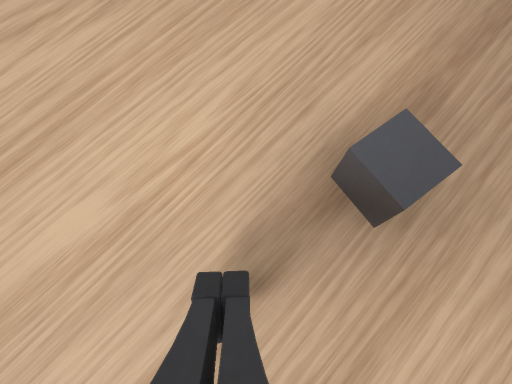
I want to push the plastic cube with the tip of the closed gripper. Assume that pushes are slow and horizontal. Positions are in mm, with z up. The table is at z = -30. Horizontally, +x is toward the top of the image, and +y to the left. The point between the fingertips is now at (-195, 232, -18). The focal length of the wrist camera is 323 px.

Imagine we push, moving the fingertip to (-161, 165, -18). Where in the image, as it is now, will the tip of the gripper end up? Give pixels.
(386, 209)

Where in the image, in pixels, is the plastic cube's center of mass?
(389, 171)

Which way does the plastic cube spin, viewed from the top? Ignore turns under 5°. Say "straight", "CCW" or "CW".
CCW
